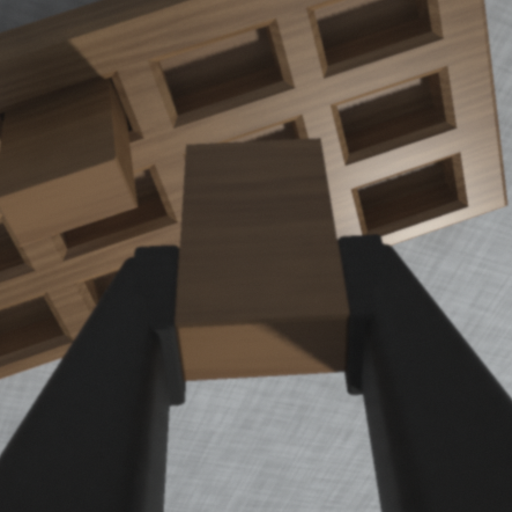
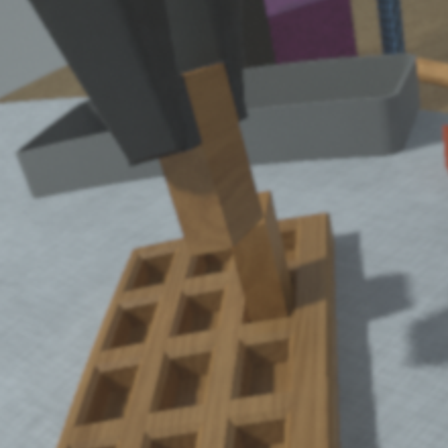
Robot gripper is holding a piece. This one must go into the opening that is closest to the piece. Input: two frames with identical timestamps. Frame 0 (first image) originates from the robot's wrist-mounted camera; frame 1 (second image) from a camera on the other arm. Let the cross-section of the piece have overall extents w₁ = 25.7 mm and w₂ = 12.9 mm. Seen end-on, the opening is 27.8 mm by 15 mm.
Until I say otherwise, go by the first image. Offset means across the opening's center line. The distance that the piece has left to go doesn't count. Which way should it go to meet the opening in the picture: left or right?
Right
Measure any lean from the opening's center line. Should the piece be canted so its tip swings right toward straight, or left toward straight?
Left
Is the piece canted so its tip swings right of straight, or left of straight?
Right
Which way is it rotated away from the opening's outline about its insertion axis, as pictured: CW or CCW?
CW
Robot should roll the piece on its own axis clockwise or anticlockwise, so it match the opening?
anticlockwise
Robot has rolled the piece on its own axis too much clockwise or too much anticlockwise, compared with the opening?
clockwise
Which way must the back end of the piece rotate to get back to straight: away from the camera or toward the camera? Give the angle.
Toward the camera, 3.6°
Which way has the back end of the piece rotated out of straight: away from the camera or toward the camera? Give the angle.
Away from the camera, 3.6°
